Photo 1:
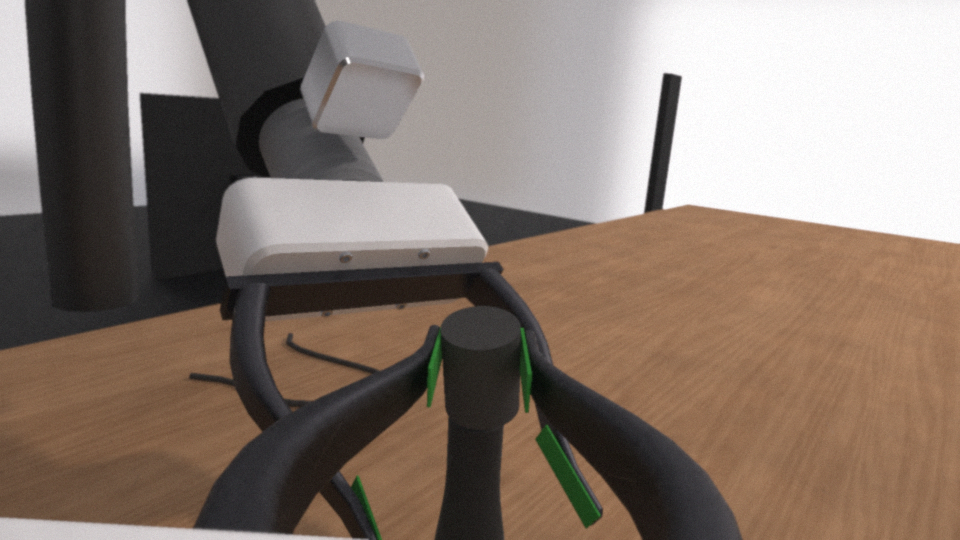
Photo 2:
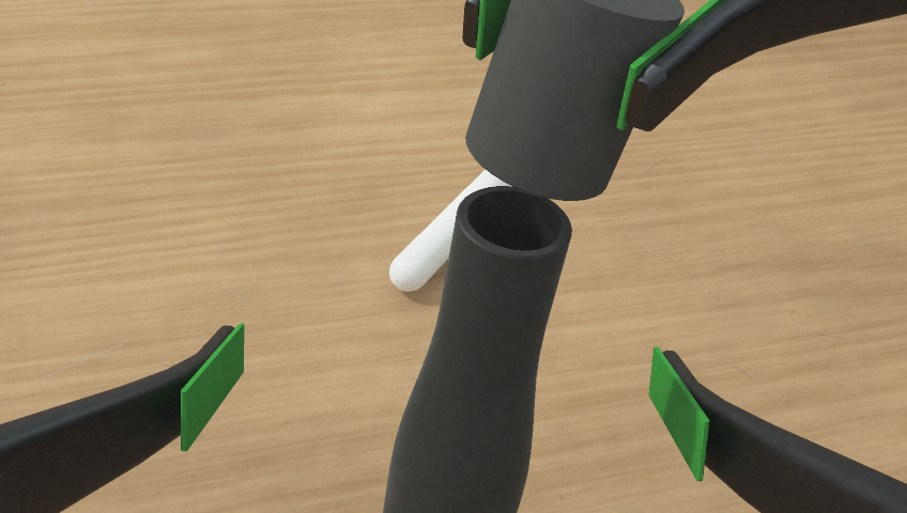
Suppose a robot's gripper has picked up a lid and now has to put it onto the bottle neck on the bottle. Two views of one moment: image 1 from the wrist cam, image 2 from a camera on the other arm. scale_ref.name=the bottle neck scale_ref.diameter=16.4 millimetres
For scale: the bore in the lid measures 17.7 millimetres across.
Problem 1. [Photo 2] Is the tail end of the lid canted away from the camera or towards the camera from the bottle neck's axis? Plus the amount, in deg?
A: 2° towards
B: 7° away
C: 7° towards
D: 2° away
B
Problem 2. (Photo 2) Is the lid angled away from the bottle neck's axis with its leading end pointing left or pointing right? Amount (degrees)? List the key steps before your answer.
Leading end at (536, 159)
20 mm back along its center line: (587, 27)
If it were straight, that would be at (566, 28)
The difference has a component of 20.5 px right
At about 7.91 px/mm, that's 20.5 / 7.91 = 2.6 mm
Its tail end leans asin(2.6 / 20) = 7° that way, so its leading end points left
Answer: Left, 7°
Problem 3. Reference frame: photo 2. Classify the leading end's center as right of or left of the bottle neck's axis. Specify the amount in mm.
Right, 1.1 mm
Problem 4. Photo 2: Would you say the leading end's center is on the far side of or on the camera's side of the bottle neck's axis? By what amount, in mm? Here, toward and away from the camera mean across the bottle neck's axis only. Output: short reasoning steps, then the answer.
Photo 2: leading end at (536, 159), bottle neck at (514, 219)
Photo 1: leading end at (482, 404), bottle neck at (476, 416)
Let g be the gap along the axis, d the offset away from photo 2's camera, and s the offset to the right in photo 2
s ≈ 1.1 mm
In photo 2 it looks 8.8 mm out along the axis: 0.8 g + 0.6 d = 8.8
In photo 1 it looks 3.2 mm out along the axis: 0.85 g - 0.47 d - 0.24 s = 3.2
Solving: g = 7.0 mm, d = 5.3 mm
Answer: Far side, 5.3 mm
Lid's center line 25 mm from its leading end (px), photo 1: (480, 330)
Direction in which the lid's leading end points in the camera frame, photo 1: [0.02, 0.89, 0.46]
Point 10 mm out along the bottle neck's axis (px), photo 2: (528, 160)
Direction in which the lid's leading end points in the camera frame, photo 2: [-0.28, 0.79, 0.55]
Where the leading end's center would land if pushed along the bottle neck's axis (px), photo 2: (527, 199)
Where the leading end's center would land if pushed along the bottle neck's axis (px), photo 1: (481, 426)
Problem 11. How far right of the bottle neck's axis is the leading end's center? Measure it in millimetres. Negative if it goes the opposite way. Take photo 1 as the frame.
1.5
